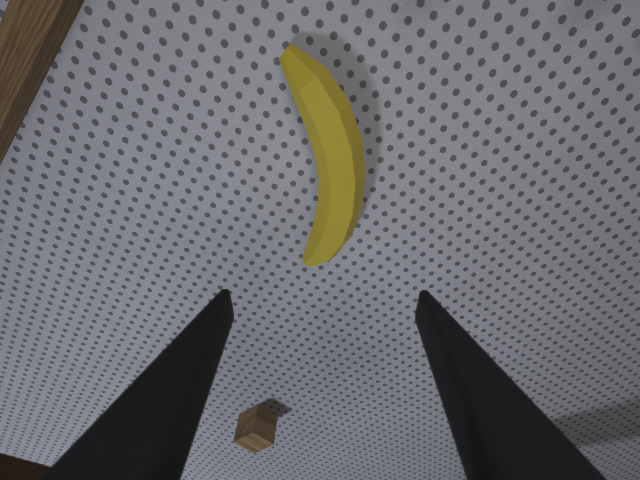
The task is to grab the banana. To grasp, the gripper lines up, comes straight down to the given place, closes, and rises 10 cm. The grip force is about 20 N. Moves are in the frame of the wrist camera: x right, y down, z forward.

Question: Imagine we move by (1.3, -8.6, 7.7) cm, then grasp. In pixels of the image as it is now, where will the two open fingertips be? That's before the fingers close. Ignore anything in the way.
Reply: (283, 145) and (400, 145)

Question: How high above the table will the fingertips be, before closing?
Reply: 1.0 cm

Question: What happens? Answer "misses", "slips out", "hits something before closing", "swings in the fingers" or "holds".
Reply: holds
